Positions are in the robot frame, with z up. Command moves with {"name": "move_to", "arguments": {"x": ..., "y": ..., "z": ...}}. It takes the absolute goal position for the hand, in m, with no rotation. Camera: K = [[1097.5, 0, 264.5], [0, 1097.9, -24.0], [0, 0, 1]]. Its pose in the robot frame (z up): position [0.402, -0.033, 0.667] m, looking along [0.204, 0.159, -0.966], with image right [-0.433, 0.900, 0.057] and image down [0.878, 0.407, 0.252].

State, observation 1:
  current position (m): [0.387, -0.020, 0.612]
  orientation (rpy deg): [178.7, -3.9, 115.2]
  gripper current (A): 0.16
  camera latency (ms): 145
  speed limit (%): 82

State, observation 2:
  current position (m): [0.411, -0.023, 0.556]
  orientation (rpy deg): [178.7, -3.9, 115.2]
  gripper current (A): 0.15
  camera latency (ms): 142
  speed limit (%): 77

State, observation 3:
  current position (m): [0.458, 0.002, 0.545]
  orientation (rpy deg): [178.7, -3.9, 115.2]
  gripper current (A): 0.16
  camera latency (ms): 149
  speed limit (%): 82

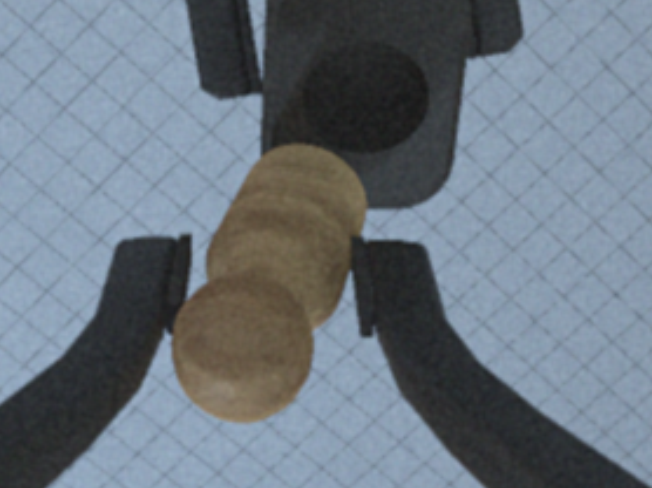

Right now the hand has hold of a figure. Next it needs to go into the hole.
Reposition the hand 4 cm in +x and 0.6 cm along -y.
{"name": "move_to", "arguments": {"x": 0.498, "y": -0.004, "z": 0.545}}
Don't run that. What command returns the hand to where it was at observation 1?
{"name": "move_to", "arguments": {"x": 0.387, "y": -0.020, "z": 0.612}}
